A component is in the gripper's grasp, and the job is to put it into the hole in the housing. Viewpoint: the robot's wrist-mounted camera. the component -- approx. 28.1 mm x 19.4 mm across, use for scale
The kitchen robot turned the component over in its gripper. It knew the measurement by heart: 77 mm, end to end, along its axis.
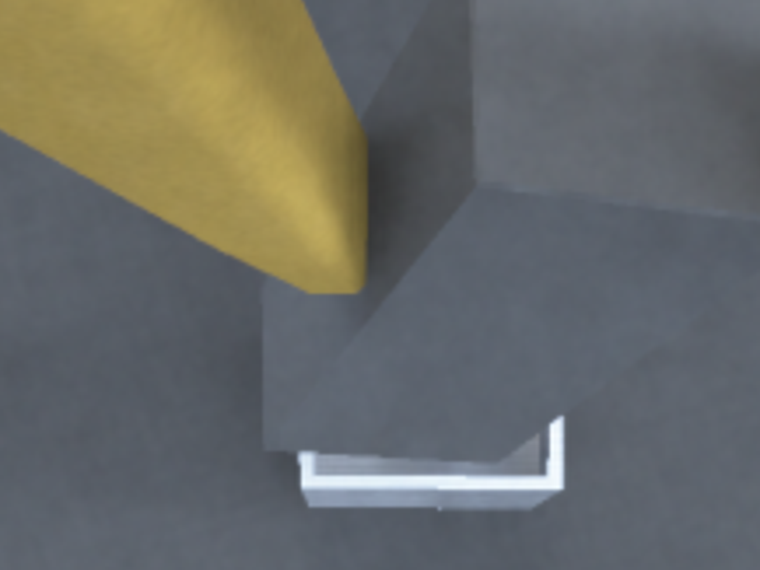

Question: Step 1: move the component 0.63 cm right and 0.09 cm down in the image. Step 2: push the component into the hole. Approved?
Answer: Not yet. Tilt the component's back end 15 deg left and 9 deg down in the image, pivoting on its leading end. Then make that move, and push it straight in.
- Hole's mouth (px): (432, 394)
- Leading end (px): (380, 378)
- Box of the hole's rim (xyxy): [313, 309, 549, 477]
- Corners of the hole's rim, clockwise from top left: (313, 309), (549, 314), (548, 477), (313, 474)
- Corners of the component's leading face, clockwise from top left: (260, 288), (490, 310), (496, 464), (262, 451)
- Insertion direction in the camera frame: [-0.13, 0.00, 0.99]
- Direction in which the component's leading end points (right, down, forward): [-0.37, 0.15, 0.92]
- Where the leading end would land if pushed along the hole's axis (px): (380, 386)
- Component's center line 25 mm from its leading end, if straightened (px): (383, 344)
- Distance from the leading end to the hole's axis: 0.64 cm
